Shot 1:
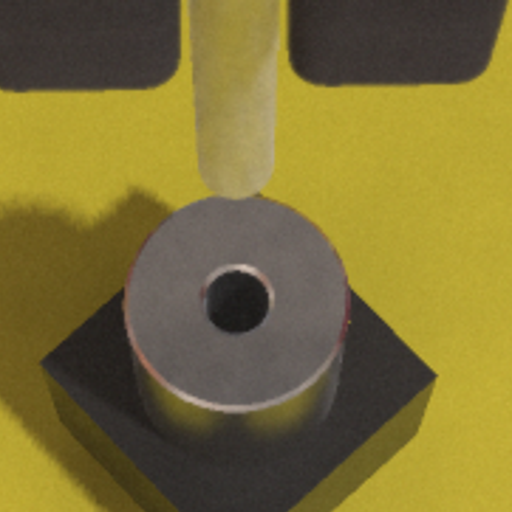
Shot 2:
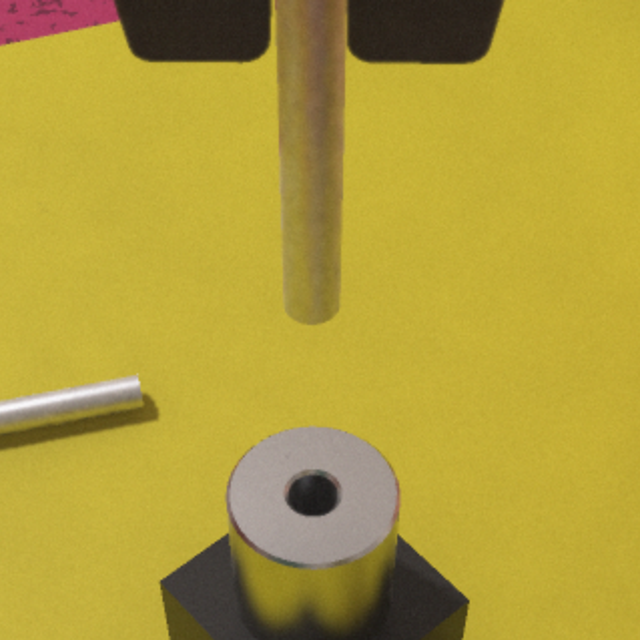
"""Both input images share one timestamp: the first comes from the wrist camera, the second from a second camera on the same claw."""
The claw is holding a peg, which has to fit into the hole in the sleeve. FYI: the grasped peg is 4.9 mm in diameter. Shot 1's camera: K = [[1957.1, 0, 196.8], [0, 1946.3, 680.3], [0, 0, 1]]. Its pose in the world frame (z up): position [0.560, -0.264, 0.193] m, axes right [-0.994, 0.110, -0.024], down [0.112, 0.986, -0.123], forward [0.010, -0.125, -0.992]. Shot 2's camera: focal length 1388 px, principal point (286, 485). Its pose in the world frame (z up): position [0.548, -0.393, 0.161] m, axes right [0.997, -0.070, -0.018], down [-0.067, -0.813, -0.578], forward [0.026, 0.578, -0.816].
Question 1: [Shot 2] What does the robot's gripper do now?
It's lined up and straight, so push it straight in.
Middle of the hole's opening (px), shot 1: (236, 300)
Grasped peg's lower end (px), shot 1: (235, 162)
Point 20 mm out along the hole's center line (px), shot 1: (235, 207)
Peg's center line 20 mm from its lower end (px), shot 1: (234, 19)
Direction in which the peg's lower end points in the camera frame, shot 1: [0.02, 0.12, 0.99]
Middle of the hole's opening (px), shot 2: (313, 492)
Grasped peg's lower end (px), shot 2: (311, 303)
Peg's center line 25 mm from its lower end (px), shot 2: (311, 61)
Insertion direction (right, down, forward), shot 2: [0.02, 0.58, 0.82]
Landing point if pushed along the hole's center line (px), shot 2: (312, 492)
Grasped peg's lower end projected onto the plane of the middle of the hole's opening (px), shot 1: (237, 300)
